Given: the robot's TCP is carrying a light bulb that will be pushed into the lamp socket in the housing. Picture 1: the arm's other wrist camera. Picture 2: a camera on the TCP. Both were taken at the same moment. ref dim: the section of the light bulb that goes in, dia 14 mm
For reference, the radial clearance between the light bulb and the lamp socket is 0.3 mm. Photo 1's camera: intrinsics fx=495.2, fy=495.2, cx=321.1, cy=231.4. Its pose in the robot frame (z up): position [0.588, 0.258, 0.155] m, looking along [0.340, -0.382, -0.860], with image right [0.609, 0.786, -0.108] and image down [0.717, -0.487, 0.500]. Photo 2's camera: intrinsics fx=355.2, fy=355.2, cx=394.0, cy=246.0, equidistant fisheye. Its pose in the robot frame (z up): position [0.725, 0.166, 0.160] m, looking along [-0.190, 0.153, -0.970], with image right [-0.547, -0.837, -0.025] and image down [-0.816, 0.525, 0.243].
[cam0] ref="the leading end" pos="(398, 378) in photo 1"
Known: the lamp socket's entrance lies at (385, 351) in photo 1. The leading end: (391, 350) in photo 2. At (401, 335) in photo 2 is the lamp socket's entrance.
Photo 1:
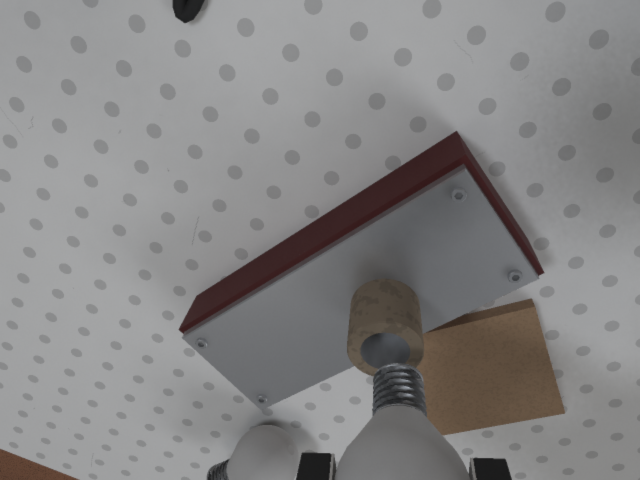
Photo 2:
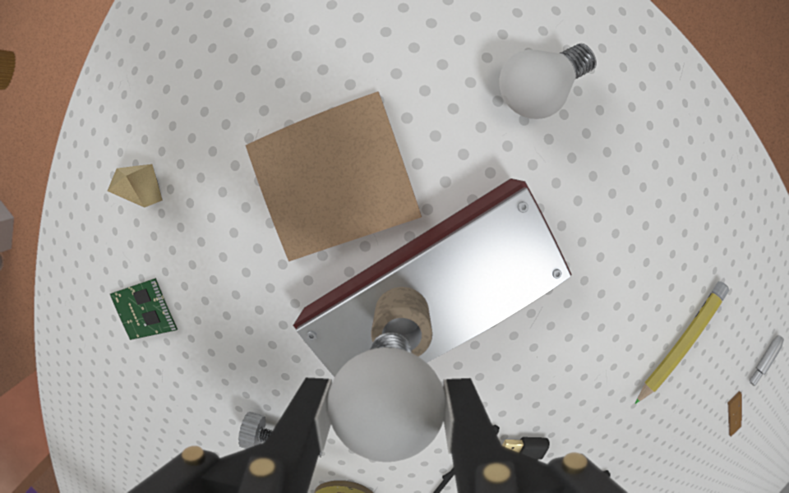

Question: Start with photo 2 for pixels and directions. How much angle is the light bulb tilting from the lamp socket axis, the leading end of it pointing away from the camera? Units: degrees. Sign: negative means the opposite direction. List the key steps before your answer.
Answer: If it were straight, the light bulb would be seen about 31° from end-on
It's seen about 27° from end-on
Its rear end leans 31 - 27 = 4° closer to the camera, so its leading end points farther from the camera
=> 4
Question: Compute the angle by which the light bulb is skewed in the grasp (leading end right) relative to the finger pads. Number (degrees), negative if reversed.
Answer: 0
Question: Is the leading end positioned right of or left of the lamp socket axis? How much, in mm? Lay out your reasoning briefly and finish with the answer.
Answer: Leading end at (391, 350), lamp socket at (401, 335)
Gap along the axis ≈ 10.4 mm
Pushed straight in, it lands at (392, 335)
Its miss has a component of 9.7 px left
Scale that way ≈ 2.75 px/mm
Offset = 9.7 / 2.75 = 3.5 mm
=> Left, 3.5 mm
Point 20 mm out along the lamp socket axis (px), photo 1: (385, 406)
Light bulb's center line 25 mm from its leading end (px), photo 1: (401, 464)
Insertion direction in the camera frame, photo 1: [0.11, -0.50, 0.86]
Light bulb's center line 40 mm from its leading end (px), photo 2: (385, 424)
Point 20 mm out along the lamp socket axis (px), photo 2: (401, 365)
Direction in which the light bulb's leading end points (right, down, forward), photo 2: [0.03, -0.18, 0.98]
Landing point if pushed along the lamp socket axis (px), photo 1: (397, 351)
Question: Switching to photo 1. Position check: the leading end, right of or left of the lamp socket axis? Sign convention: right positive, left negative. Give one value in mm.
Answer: 3.5
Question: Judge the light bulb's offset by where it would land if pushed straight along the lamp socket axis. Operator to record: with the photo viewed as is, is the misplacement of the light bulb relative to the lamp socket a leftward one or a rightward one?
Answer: Rightward
